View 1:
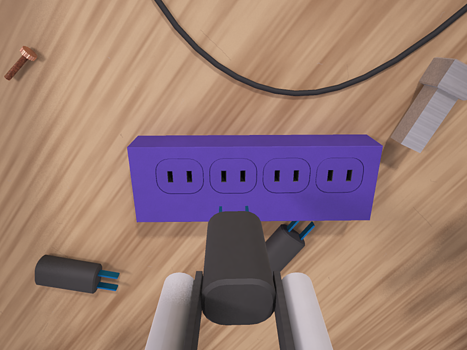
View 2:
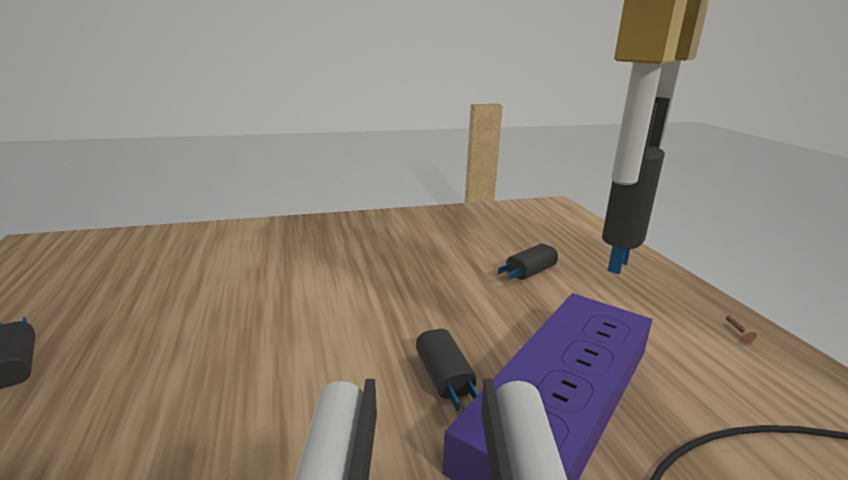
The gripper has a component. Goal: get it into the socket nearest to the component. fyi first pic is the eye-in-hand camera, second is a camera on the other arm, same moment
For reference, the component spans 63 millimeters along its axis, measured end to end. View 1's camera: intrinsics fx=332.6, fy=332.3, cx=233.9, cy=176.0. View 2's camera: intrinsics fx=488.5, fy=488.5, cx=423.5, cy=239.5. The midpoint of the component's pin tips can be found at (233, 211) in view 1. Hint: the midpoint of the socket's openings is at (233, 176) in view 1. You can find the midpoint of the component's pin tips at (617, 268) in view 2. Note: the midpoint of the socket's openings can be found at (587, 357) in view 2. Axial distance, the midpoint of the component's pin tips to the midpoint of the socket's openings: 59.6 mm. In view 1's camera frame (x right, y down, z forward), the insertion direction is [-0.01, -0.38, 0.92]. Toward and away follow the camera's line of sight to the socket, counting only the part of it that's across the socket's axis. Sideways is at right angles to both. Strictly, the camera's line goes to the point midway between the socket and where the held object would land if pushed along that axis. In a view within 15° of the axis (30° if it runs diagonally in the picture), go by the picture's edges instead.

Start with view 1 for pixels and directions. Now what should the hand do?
Shift the component 6 mm away from the camera. Then guide it straight in.
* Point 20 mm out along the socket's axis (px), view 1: (233, 188)
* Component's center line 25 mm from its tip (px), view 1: (235, 239)
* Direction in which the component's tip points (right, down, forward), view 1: [-0.03, -0.38, 0.92]
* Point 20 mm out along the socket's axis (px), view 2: (593, 328)
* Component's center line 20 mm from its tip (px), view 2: (624, 233)
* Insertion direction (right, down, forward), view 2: [-0.03, 0.91, 0.40]
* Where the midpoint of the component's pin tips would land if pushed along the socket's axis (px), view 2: (598, 360)
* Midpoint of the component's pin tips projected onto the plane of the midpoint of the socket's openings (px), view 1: (232, 168)
